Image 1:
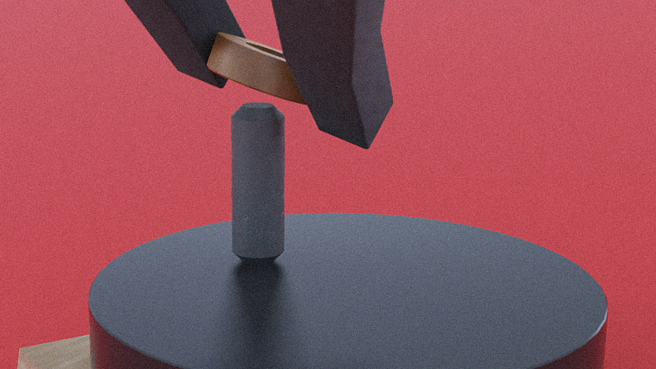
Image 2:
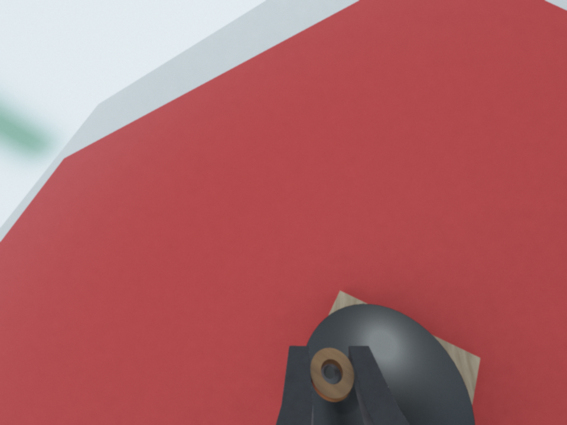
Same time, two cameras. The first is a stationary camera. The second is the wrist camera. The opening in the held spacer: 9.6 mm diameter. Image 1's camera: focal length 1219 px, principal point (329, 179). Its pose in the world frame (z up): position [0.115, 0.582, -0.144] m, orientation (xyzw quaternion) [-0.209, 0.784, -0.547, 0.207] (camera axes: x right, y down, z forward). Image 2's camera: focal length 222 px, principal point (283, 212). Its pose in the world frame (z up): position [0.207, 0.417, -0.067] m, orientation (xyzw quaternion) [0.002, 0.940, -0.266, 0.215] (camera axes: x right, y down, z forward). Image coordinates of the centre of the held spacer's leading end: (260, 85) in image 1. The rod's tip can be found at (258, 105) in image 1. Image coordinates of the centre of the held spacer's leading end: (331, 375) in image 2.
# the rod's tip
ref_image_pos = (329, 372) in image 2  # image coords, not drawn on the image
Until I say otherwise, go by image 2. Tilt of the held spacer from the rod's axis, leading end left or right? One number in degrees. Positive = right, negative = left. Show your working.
Leading end at (331, 375)
10 mm back along its center line: (332, 367)
If it were straight, that would be at (326, 373)
The difference has a component of 6.1 px right
At about 2.3 px/mm, that's 6.1 / 2.3 = 2.7 mm
Its rear end leans asin(2.7 / 10) = 16° that way, so its leading end points left
So: -16
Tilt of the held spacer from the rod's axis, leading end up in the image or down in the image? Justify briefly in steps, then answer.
Leading end at (331, 375)
10 mm back along its center line: (332, 367)
If it were straight, that would be at (326, 373)
The difference has a component of 6.0 px up in the image
At about 2.85 px/mm, that's 6.0 / 2.85 = 2.1 mm
Its rear end leans asin(2.1 / 10) = 12° that way, so its leading end points down in the image
So: down
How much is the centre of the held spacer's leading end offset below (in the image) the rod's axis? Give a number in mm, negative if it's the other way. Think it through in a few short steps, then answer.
Leading end at (331, 375), rod at (329, 372)
Gap along the axis ≈ 3.7 mm
Pushed straight on, it lands at (332, 376)
Its miss has a component of 4.1 px down in the image
Scale that way ≈ 2.6 px/mm
Offset = 4.1 / 2.6 = 1.6 mm
So: 1.6
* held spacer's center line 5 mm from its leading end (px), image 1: (270, 57)
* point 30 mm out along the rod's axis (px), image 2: (314, 365)
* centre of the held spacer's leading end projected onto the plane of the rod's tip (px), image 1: (260, 107)
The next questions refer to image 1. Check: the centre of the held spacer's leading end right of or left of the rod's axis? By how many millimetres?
0.5 mm right
